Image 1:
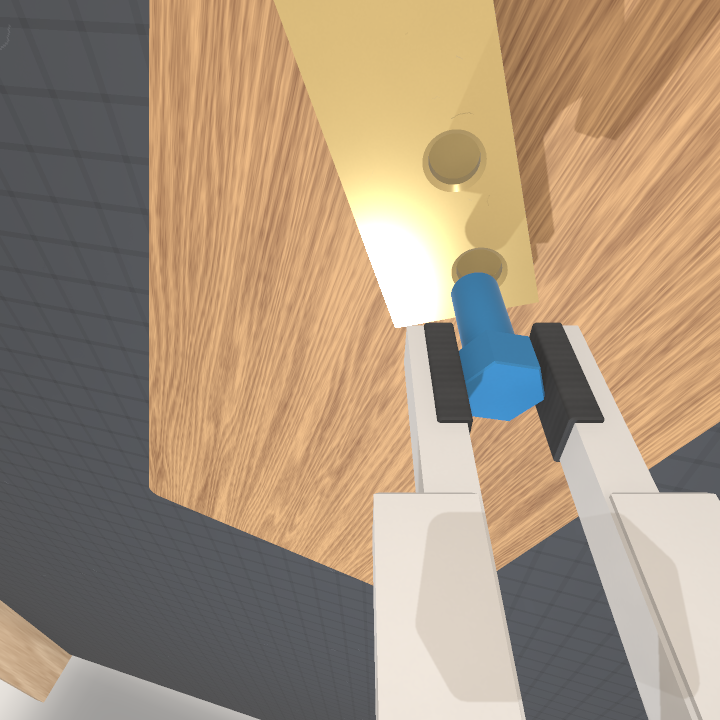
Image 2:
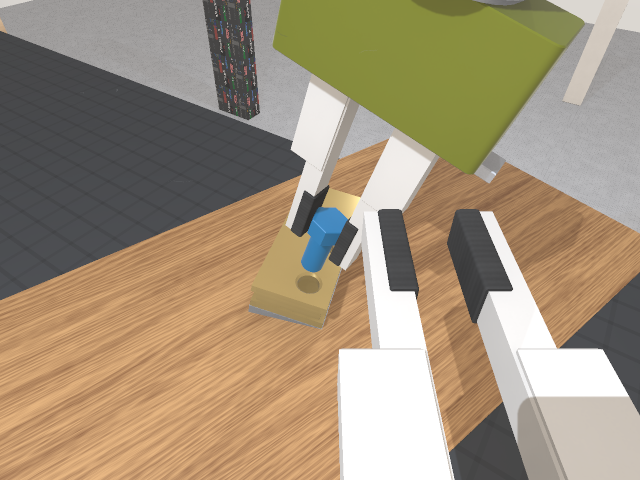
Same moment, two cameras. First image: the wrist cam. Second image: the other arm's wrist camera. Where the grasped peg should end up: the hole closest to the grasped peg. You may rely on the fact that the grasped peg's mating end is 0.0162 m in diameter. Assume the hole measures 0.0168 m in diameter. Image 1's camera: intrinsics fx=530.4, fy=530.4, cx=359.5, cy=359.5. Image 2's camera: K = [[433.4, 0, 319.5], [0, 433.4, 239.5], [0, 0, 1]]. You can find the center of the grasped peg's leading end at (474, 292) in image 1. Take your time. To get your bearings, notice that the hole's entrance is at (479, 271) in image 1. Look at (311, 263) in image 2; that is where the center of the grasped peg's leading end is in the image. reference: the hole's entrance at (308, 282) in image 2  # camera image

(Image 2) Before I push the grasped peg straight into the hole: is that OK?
No. Tilt the grasped peg's back end 7 degrees to the left and 3 degrees further from the camera, pivoting on its leading end. Shift the grasped peg 0.9 mm to the right and 3.8 mm nearer to the camera. Then slide it straight in.
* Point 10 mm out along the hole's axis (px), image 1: (480, 287)
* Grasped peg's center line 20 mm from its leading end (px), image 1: (484, 329)
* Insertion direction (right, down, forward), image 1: [0.14, -0.67, 0.73]
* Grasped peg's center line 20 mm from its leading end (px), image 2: (319, 246)
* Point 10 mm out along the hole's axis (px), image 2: (310, 274)
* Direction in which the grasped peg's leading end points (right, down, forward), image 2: [-0.27, 0.61, 0.74]
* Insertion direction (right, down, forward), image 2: [-0.16, 0.69, 0.71]
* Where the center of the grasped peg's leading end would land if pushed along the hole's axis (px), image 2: (308, 278)
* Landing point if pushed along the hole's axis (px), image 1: (473, 264)
